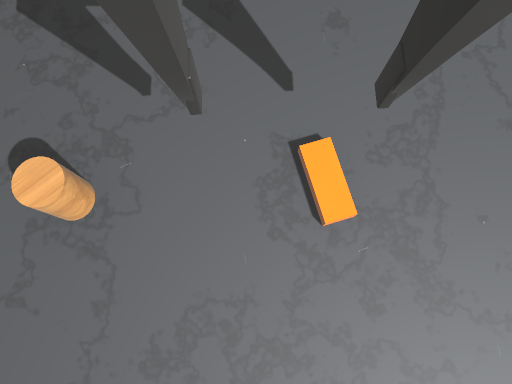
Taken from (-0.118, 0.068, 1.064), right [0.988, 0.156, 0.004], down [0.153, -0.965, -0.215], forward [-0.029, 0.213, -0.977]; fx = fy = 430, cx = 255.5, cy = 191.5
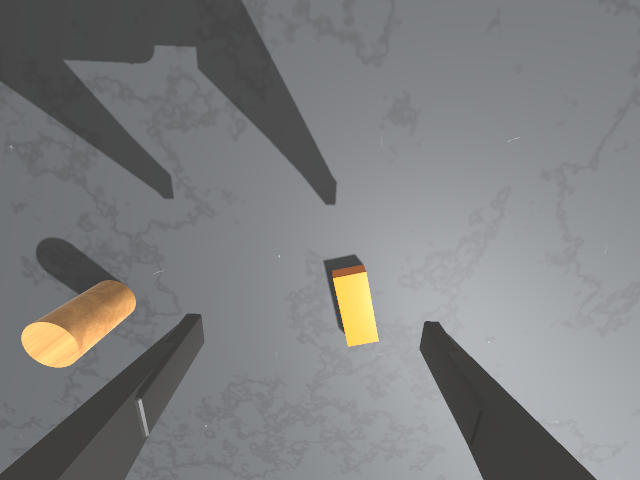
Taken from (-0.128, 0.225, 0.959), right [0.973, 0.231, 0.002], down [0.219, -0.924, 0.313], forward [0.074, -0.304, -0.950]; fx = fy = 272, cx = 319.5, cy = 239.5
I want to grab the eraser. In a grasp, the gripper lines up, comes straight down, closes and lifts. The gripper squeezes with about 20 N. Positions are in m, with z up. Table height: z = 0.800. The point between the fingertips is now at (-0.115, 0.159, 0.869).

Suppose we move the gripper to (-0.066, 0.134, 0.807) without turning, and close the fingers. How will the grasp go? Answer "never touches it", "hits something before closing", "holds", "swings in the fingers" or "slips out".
holds

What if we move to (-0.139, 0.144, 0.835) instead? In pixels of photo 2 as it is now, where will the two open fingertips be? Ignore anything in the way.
(180, 302) and (343, 307)

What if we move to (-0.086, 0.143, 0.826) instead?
(282, 315) and (432, 320)

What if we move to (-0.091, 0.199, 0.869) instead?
(284, 247) and (524, 255)
